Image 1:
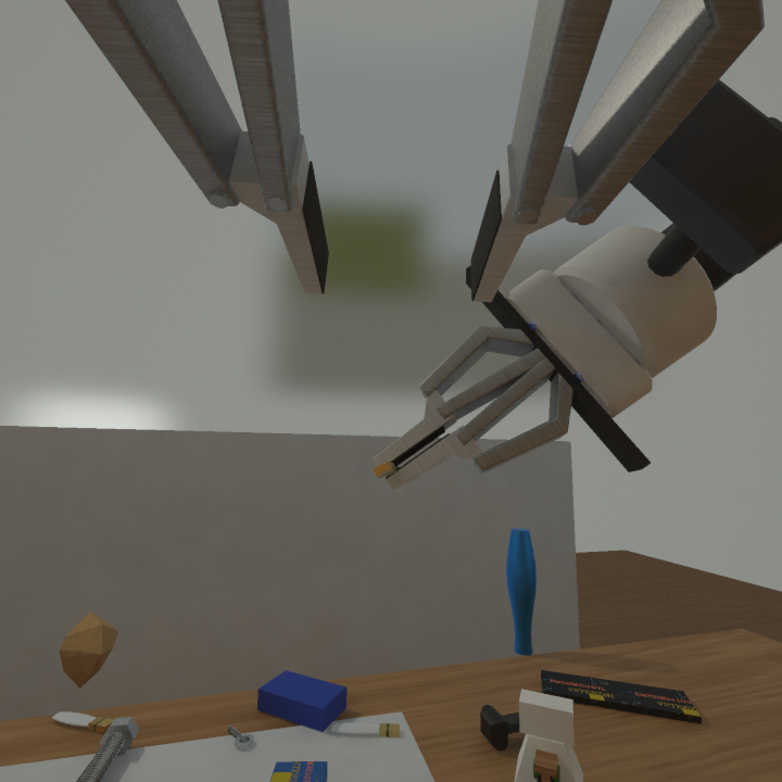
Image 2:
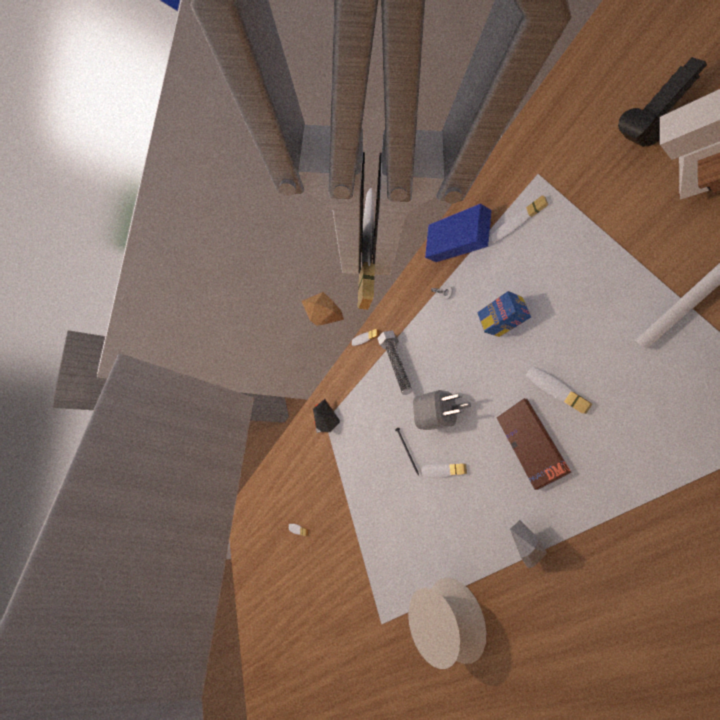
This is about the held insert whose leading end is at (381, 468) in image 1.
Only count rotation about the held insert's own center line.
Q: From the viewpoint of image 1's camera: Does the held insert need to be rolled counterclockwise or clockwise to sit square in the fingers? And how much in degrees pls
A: 11° counterclockwise

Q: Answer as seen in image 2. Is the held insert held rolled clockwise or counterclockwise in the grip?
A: clockwise

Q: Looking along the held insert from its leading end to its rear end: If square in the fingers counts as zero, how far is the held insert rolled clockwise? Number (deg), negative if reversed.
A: +11
